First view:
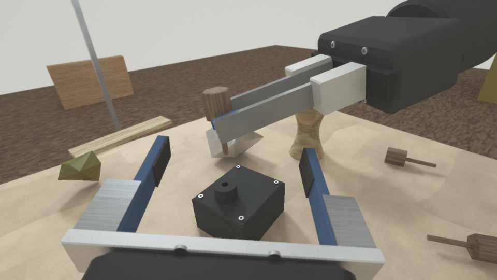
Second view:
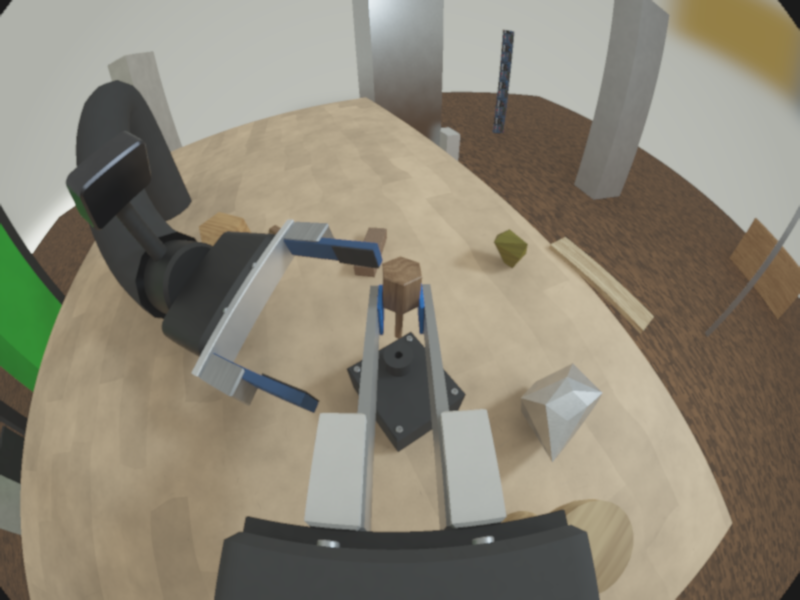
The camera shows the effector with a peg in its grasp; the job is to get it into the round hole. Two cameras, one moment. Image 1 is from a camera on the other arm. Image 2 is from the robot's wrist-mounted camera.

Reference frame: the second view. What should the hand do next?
Swing the peg's top 3 degrees left and 2 degrees toward the camera, pivoting on its tip. Shift the peg 4 mm away from the camera. Then guide it straight in.
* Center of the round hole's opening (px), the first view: [224, 184]
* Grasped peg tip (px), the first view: [225, 153]
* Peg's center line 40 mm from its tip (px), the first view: [217, 101]
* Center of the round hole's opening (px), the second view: [398, 354]
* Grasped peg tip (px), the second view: [398, 335]
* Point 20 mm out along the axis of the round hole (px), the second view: [397, 337]
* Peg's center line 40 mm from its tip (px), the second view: [401, 282]
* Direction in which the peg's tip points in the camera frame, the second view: [-0.03, 0.67, 0.74]
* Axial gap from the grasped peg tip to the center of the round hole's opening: 27 mm
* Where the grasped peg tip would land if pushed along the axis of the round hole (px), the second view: [399, 359]
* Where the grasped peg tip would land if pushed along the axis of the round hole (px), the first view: [229, 182]
